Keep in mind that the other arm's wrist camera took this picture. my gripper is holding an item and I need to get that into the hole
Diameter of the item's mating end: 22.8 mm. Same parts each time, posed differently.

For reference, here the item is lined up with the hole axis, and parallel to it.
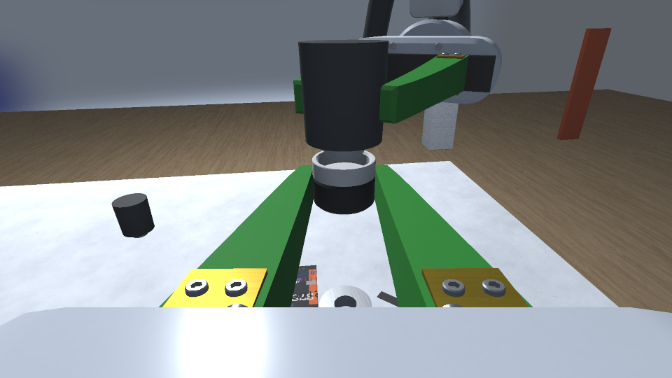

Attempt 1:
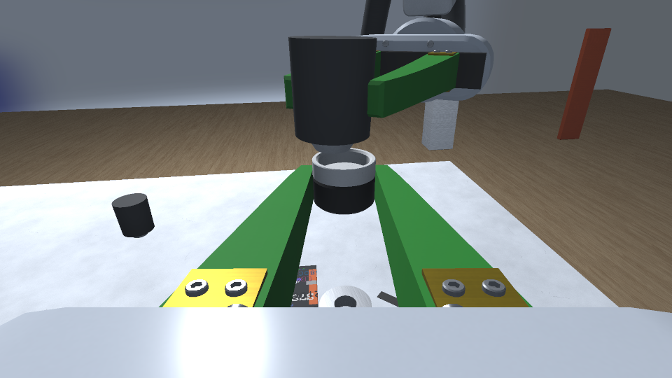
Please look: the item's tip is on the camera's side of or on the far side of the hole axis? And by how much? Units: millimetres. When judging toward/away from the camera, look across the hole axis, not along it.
4.7 mm to the far side
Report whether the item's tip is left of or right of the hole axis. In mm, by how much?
5.6 mm left
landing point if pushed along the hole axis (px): [332, 154]

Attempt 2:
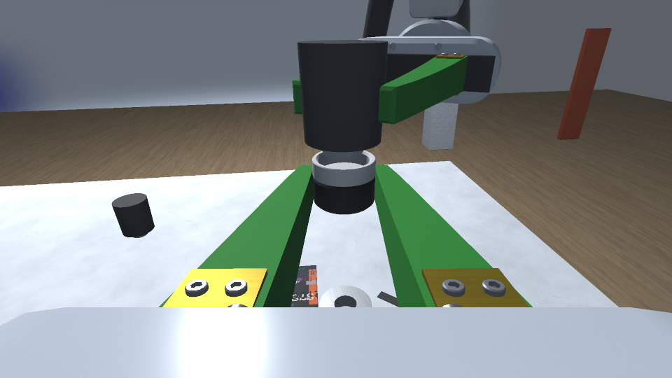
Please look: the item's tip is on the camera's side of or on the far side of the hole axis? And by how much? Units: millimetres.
0.2 mm to the camera's side
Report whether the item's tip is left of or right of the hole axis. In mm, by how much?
0.5 mm left
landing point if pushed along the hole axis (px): [342, 158]

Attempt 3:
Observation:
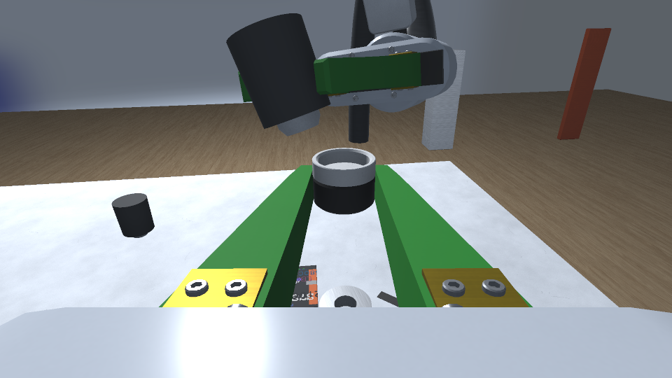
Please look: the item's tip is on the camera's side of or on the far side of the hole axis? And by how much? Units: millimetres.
16.2 mm to the far side
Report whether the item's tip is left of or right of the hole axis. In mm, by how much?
20.3 mm left
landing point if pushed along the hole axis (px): [303, 148]

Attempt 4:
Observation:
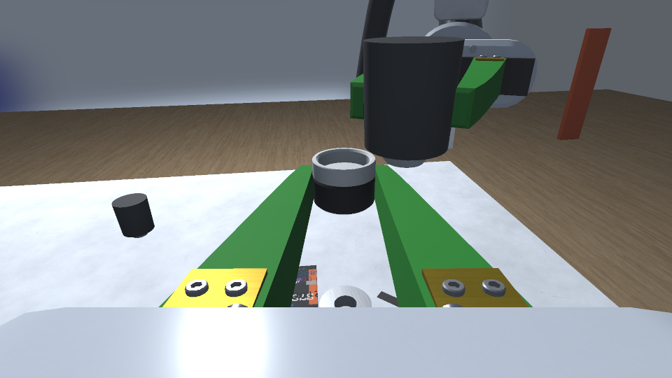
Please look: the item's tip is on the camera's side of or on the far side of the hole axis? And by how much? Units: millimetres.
9.1 mm to the camera's side
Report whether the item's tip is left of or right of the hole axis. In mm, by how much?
28.4 mm right
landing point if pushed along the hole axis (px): [403, 166]

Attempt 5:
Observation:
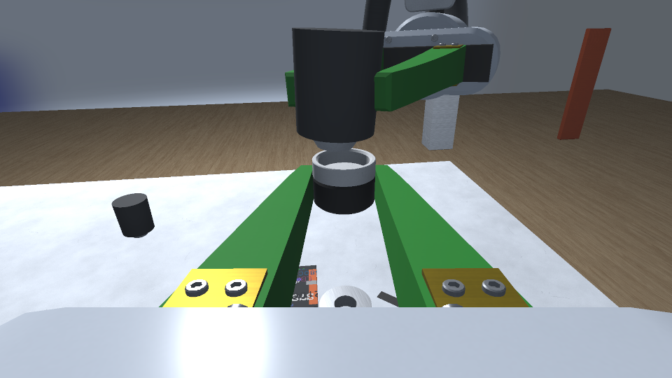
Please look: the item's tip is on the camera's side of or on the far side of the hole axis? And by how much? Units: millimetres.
0.7 mm to the camera's side
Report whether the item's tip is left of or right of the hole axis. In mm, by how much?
4.3 mm left
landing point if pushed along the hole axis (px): [335, 158]

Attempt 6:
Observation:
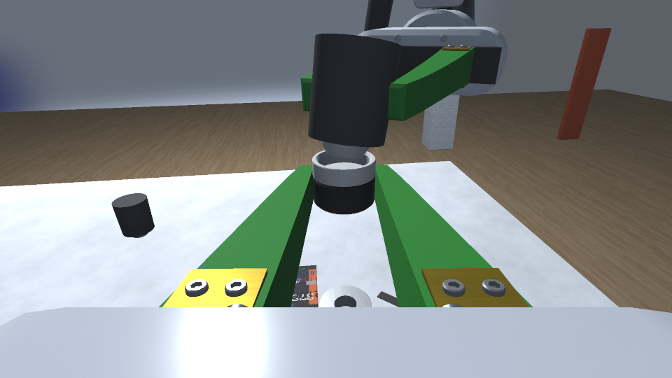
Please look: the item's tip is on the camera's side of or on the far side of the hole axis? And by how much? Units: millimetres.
2.1 mm to the camera's side
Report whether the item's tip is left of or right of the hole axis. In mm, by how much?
0.2 mm right
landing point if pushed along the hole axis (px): [344, 159]

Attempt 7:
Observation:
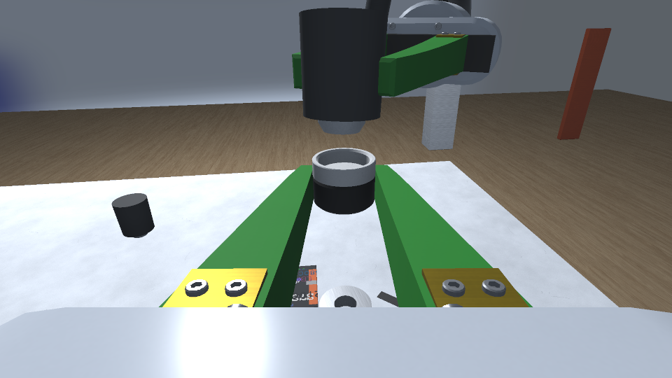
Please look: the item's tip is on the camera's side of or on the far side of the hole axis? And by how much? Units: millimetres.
2.9 mm to the far side
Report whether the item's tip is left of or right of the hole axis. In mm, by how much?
1.1 mm left
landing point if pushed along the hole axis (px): [341, 155]
